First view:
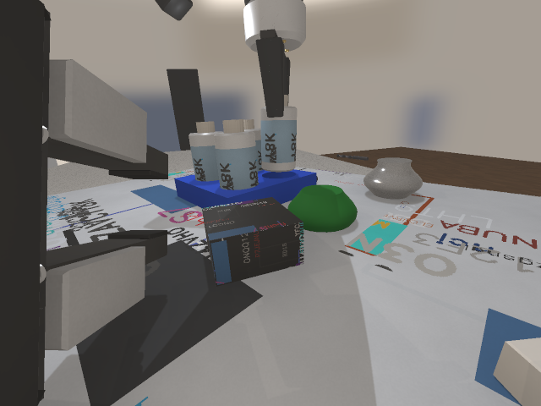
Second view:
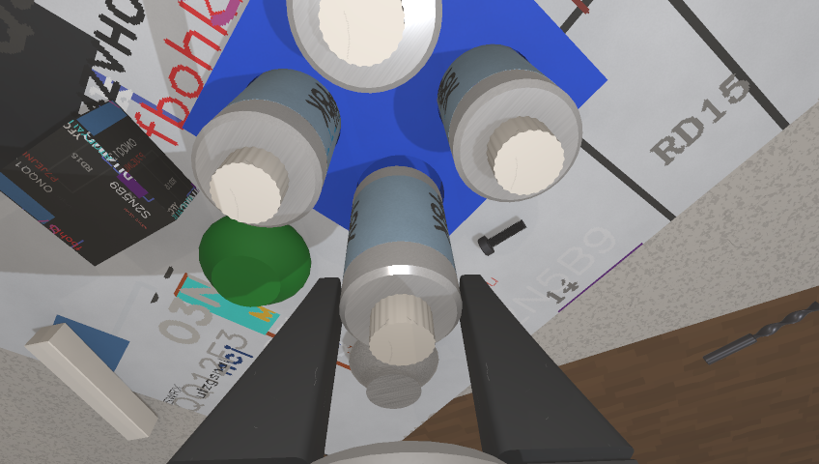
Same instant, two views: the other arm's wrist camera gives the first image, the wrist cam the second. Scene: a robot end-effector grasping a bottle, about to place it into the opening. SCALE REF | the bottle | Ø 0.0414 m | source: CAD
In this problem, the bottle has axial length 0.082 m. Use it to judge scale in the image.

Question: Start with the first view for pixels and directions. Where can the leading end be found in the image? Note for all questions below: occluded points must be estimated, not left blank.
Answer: [278, 168]
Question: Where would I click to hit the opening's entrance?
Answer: [279, 174]
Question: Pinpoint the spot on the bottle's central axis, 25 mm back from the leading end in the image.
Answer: [278, 148]
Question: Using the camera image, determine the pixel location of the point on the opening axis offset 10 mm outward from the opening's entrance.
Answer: [278, 166]
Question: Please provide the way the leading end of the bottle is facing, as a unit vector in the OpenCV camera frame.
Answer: [0.01, 0.95, 0.32]
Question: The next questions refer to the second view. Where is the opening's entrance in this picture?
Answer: [400, 196]
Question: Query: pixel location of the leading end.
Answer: [397, 203]
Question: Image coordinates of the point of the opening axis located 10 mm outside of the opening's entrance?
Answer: [400, 206]
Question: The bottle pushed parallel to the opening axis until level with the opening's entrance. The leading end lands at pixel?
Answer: [397, 196]
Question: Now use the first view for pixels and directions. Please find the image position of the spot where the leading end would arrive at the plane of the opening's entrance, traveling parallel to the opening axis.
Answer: [278, 174]
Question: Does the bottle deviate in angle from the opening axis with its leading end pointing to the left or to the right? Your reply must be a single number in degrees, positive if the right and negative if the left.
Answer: -3
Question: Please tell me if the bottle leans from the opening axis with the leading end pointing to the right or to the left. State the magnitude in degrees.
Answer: 3° left
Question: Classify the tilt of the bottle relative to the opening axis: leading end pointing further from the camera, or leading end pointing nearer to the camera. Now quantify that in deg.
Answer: 0°
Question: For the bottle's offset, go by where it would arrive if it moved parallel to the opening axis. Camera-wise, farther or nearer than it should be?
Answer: Nearer
